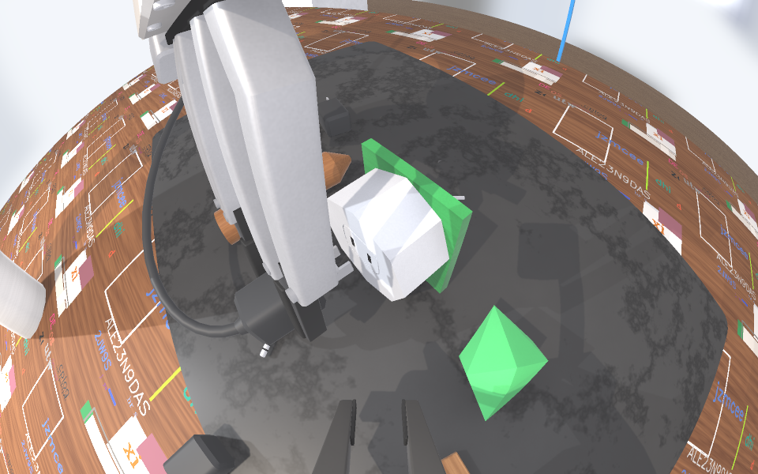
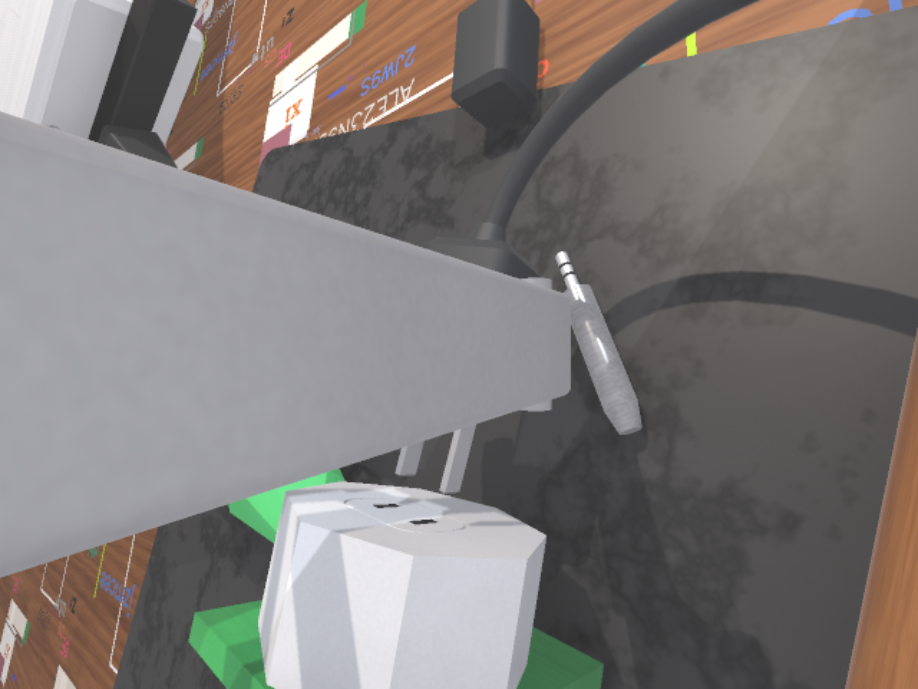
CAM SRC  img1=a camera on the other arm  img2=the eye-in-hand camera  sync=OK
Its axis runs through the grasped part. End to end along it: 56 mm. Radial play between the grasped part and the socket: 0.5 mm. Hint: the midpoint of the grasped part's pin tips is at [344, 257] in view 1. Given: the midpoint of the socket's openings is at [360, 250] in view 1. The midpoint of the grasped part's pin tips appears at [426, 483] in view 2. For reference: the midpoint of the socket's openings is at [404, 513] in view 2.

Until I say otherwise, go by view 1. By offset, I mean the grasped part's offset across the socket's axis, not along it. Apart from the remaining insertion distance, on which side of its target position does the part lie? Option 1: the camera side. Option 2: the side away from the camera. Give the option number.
2
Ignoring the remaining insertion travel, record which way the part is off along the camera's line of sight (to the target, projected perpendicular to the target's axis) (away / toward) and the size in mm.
Away, 3 mm
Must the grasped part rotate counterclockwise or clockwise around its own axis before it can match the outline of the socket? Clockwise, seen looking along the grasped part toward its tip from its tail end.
Clockwise
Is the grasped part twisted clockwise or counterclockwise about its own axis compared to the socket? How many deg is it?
Counterclockwise, 10.6 degrees
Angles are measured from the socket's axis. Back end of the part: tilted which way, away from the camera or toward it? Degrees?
Away from the camera, 3.6°
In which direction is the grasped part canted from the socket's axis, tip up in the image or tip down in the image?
Down
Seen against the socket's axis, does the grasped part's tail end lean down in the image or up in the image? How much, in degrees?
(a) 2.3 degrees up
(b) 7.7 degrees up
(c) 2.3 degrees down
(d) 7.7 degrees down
a
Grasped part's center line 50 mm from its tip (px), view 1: [258, 315]
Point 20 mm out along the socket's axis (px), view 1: [326, 275]
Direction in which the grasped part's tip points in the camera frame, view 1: [0.80, -0.54, 0.27]
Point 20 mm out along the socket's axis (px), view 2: [420, 426]
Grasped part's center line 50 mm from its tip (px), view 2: [479, 275]
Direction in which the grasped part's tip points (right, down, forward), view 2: [-0.25, 0.97, -0.09]
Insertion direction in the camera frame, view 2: [-0.18, 0.98, -0.11]
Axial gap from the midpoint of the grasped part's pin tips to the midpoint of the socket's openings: 8 mm
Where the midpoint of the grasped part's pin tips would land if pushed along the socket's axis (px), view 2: [420, 517]
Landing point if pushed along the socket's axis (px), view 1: [357, 248]
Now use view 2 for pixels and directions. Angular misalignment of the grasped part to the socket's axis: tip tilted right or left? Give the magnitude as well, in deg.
Left, 4.1 degrees
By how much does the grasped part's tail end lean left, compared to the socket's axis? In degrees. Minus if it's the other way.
-4.1
